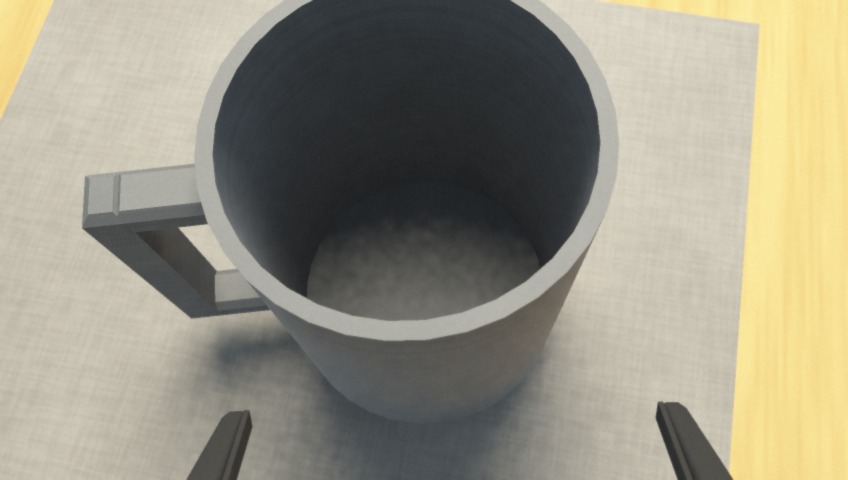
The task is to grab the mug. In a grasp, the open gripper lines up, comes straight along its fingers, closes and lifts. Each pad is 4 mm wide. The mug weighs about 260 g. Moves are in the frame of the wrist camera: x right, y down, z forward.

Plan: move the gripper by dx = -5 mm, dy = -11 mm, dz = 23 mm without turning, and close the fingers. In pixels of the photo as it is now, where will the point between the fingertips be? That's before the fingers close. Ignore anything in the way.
(422, 337)

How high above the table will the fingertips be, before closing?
72 mm

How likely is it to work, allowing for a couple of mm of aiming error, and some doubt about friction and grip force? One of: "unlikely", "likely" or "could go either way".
unlikely
